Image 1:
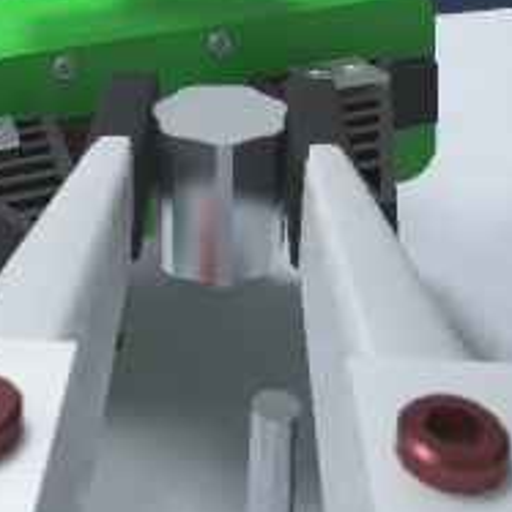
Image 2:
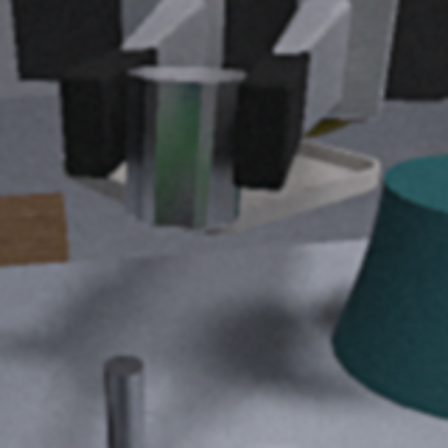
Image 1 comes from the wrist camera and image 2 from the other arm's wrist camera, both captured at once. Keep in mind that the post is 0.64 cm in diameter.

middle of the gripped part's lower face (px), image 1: [219, 249]
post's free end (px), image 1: [276, 405]
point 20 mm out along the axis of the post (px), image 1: [284, 267]
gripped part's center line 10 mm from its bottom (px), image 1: [219, 175]
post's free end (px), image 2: [123, 365]
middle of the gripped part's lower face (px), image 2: [181, 213]
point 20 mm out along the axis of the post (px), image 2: [119, 244]
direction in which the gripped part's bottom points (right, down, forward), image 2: [-0.03, 0.88, 0.48]
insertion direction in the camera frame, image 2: [0.02, 0.85, 0.52]
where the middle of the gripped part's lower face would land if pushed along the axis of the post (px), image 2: [179, 361]
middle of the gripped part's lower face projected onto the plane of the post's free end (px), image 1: [212, 419]

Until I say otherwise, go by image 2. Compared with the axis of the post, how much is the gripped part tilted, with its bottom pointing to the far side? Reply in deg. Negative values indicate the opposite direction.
-3.0

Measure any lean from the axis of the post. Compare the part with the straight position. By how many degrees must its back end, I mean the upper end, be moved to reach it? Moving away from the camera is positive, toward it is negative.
-3.0°

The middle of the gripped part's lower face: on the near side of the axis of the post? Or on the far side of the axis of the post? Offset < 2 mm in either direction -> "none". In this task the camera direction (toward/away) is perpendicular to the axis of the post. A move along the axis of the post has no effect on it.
none

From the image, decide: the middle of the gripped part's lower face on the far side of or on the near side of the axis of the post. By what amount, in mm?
1 mm to the far side

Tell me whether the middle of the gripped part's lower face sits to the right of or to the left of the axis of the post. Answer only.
right

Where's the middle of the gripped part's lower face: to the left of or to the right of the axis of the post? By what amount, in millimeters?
9 mm right

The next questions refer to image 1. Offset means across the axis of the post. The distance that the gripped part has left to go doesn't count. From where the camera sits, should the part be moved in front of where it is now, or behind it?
behind

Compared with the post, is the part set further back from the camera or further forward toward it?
Further forward
